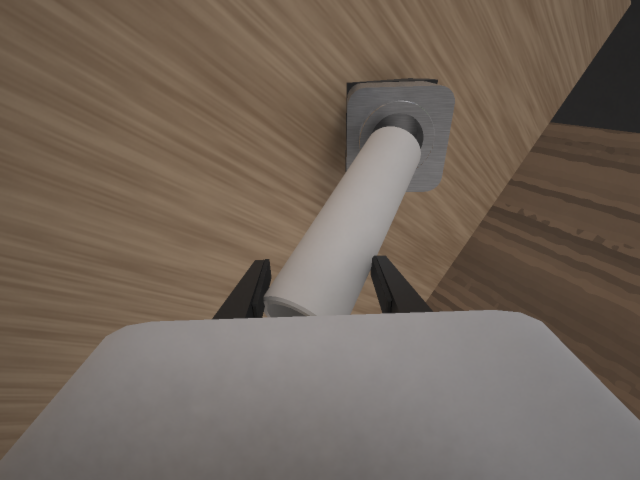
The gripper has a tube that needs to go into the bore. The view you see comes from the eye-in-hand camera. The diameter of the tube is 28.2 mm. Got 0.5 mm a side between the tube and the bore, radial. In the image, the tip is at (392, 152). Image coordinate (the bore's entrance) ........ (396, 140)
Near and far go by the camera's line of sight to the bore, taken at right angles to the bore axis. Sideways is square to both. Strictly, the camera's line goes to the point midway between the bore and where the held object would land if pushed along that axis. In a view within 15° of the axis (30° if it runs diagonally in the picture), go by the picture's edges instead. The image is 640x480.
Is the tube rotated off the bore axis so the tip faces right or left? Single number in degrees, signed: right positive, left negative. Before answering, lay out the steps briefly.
Tip at (392, 152)
50 mm back along its center line: (356, 218)
If it were straight, that would be at (410, 187)
The difference has a component of 64.6 px left
At about 2.6 px/mm, that's 64.6 / 2.6 = 24.8 mm
Its back end leans asin(24.8 / 50) = 30° that way, so its tip points right
=> +30
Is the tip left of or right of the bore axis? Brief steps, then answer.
Tip at (392, 152), bore at (396, 140)
Gap along the axis ≈ 19.2 mm
Pushed straight in, it lands at (387, 143)
Its miss has a component of 8.7 px left
Scale that way ≈ 1.9 px/mm
Offset = 8.7 / 1.9 = 4.6 mm
=> Left
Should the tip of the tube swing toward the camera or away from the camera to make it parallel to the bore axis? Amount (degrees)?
4 degrees away
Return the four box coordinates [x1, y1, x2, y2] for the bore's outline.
[370, 113, 423, 166]
